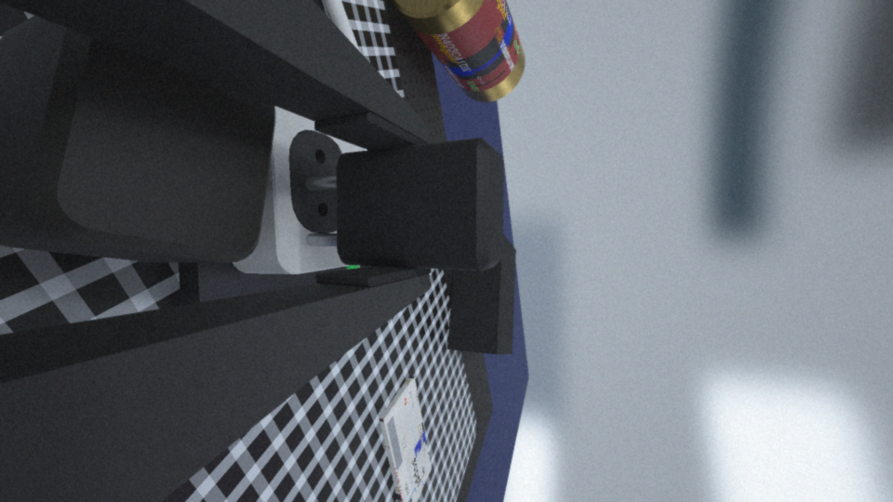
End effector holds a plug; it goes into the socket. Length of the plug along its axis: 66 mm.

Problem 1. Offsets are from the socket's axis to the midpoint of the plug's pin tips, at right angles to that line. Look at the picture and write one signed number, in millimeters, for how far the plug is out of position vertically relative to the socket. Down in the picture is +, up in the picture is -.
+9.6 mm

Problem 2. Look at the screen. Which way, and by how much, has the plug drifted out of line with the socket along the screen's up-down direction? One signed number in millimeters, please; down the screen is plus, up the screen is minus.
+9.6 mm

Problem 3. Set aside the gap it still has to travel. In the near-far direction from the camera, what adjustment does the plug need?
Move it farther from the camera.

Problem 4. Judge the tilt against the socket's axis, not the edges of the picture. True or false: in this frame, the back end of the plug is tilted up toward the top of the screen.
False

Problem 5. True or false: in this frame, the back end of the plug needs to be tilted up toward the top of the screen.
True

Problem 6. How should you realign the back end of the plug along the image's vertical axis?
Tilt it up
